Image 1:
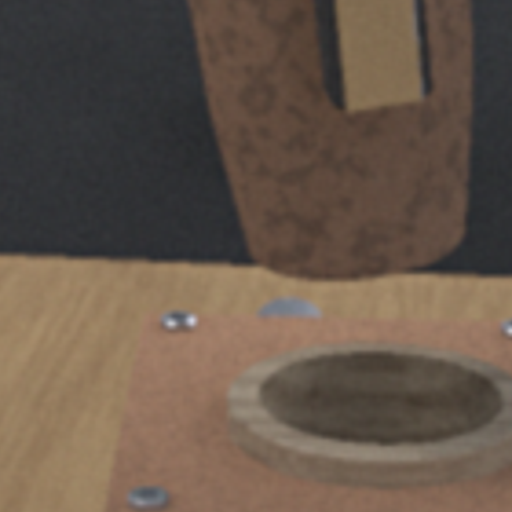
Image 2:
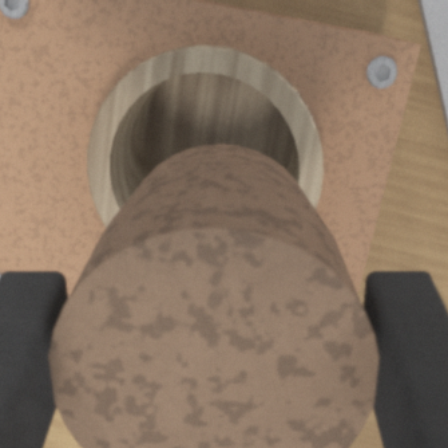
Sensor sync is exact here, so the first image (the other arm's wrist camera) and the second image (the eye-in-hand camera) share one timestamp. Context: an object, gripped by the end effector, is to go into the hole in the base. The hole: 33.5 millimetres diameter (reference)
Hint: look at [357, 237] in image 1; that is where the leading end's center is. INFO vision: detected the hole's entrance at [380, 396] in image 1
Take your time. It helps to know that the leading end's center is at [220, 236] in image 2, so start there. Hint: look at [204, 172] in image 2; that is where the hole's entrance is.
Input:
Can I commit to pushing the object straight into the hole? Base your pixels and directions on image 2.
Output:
No. Tilt the object's back end 3 degrees left and 8 degrees up in the image, pivoting on its leading end. Shift the object 4.3 mm left and 4.7 mm up in the image. Then slide it straight in.
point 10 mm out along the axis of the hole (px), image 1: [382, 327]
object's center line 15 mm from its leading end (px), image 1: [344, 127]
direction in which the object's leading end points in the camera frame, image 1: [0.09, 0.86, 0.50]
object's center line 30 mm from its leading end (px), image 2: [215, 341]
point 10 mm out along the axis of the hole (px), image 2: [199, 184]
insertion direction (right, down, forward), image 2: [0.04, -0.37, 0.93]
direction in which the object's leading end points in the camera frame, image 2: [0.00, -0.50, 0.87]
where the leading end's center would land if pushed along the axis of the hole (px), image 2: [228, 199]
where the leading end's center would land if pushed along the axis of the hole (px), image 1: [352, 409]
